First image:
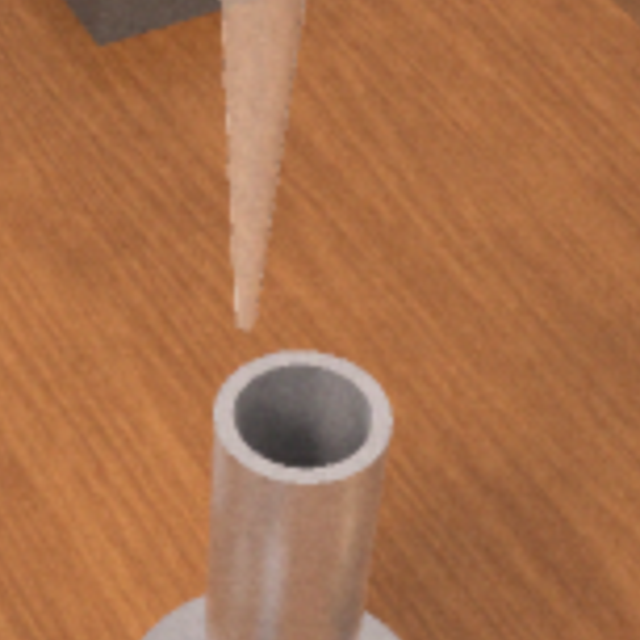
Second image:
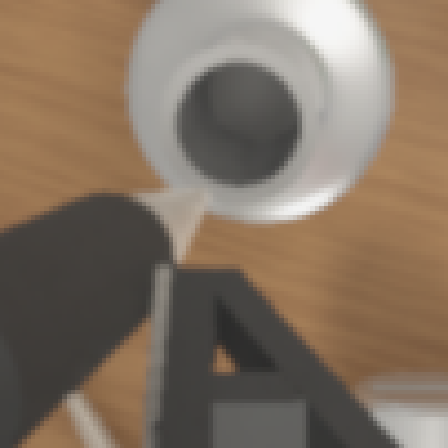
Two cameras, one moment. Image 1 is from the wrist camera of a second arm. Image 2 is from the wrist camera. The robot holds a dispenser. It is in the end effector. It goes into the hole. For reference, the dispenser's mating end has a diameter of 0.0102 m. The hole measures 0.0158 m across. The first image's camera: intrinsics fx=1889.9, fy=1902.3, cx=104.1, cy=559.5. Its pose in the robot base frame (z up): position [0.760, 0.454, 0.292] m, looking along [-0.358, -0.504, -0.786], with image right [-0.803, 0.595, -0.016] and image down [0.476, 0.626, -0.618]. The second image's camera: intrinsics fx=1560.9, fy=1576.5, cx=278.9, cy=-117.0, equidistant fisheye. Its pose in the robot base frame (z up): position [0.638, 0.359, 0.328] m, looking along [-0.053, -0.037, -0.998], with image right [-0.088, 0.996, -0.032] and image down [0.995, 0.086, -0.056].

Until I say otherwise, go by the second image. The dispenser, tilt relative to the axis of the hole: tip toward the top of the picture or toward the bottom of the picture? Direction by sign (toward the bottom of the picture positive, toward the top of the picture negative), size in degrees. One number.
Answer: +3

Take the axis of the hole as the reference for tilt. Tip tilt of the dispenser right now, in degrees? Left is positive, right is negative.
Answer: -3°

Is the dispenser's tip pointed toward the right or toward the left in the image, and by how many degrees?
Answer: Toward the right, 3°

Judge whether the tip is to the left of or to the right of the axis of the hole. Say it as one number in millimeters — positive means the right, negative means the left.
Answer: -3.4

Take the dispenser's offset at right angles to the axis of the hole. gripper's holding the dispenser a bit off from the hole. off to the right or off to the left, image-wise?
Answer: to the left

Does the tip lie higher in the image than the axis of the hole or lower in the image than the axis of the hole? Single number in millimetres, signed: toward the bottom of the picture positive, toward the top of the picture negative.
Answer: +6.8

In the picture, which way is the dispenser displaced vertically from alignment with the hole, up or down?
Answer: Down
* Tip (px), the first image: [245, 324]
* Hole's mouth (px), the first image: [302, 415]
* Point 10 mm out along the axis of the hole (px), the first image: [309, 352]
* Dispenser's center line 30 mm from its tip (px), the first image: [258, 77]
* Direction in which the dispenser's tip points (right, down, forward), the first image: [0.01, 0.67, 0.74]
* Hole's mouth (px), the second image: [238, 124]
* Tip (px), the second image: [201, 196]
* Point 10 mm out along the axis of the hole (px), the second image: [233, 132]
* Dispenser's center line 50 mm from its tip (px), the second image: [120, 252]
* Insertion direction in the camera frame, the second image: [0.03, 0.06, 1.00]
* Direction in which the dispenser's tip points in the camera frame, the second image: [0.08, 0.11, 0.99]
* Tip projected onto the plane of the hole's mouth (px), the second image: [211, 178]
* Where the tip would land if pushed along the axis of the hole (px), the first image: [239, 429]

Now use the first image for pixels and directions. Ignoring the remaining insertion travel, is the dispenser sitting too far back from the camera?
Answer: No.

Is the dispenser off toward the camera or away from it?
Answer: toward

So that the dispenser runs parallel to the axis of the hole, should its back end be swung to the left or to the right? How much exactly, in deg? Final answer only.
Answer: 0°
